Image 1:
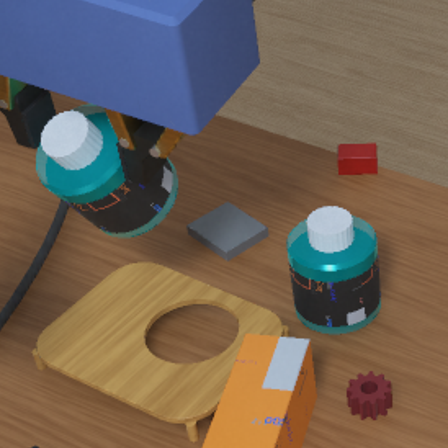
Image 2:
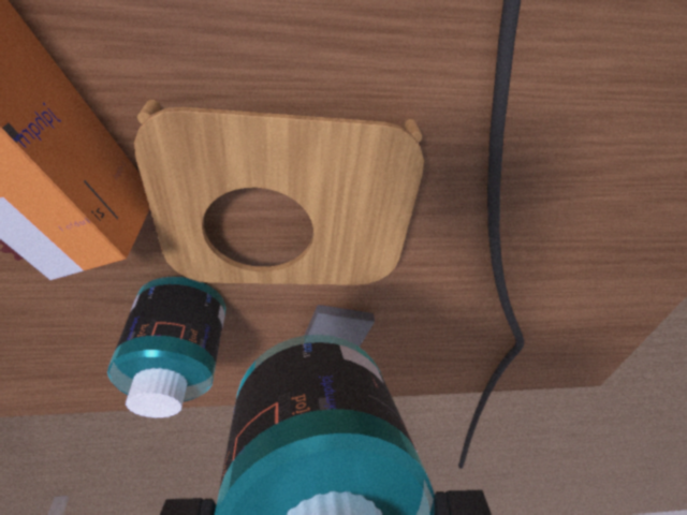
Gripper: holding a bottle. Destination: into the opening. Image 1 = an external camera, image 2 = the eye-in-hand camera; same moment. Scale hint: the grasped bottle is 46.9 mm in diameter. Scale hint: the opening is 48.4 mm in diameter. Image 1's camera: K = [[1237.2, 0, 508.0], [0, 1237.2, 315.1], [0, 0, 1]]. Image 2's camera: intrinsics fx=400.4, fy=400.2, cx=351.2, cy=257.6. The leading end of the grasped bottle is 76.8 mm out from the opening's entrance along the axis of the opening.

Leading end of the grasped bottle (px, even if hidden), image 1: (136, 195)
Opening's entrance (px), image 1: (191, 330)
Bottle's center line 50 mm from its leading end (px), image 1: (78, 145)
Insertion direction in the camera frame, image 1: [-0.02, 0.73, 0.69]
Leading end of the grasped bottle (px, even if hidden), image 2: (312, 399)
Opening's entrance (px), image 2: (259, 233)
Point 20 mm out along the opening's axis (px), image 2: (255, 264)
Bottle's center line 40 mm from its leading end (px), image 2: (325, 502)
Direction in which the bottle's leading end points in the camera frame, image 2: [-0.17, -0.25, 0.95]
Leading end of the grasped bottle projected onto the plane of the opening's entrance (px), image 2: (309, 242)
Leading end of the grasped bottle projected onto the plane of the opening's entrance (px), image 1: (163, 311)

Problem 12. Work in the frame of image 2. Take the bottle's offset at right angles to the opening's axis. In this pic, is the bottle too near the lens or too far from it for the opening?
Too far

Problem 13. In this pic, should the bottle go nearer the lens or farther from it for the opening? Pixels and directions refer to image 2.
Nearer

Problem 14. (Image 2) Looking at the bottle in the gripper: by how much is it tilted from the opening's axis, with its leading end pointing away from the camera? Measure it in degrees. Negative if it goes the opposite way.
29

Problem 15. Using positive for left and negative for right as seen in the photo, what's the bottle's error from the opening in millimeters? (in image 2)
-22.6 mm

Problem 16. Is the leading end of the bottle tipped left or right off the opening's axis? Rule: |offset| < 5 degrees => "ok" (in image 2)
ok

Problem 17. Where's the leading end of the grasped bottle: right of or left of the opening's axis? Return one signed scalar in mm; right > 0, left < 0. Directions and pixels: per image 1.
-12.0

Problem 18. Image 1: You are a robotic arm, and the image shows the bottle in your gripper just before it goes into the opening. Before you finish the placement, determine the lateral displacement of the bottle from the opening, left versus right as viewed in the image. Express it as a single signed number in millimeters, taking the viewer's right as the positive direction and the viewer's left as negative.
-12.0 mm
